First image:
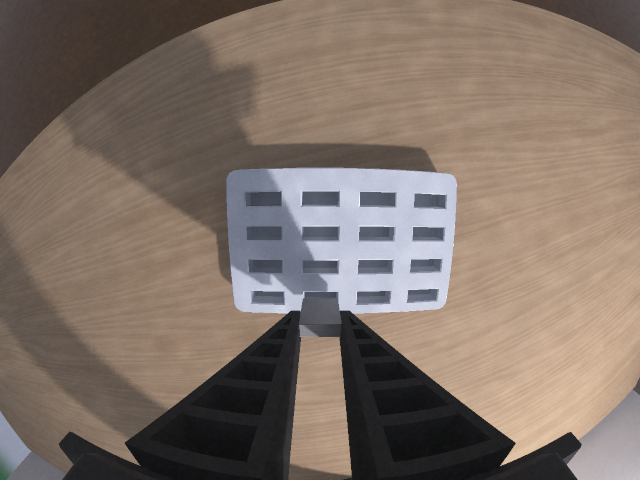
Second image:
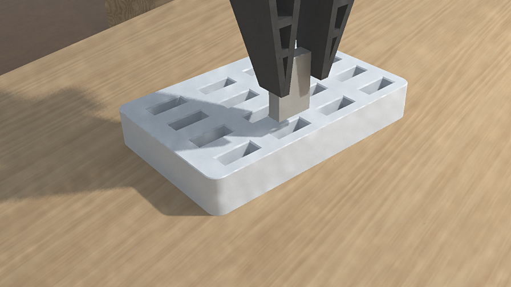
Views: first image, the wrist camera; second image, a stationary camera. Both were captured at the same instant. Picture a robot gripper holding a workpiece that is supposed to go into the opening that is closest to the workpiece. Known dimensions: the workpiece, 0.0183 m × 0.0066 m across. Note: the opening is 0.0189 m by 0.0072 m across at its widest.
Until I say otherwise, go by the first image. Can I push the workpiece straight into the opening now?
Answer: Yes. It's lined up and straight, so push it straight in.
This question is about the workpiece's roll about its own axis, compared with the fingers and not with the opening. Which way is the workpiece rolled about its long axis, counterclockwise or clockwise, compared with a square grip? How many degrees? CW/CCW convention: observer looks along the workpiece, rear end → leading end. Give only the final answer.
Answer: 0 deg
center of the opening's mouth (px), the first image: [320, 298]
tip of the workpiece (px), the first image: [320, 304]
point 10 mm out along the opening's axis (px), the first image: [320, 306]
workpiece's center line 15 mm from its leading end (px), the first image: [320, 317]
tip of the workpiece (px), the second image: [289, 113]
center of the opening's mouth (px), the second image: [289, 127]
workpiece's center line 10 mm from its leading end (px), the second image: [289, 93]
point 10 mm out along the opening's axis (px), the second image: [289, 108]
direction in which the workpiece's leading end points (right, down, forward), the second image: [0.02, 0.83, 0.56]
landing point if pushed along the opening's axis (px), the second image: [289, 127]
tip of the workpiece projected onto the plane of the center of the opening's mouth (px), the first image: [320, 298]
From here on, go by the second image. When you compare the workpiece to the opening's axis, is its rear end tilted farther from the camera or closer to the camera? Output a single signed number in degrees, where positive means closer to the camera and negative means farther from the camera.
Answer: 0
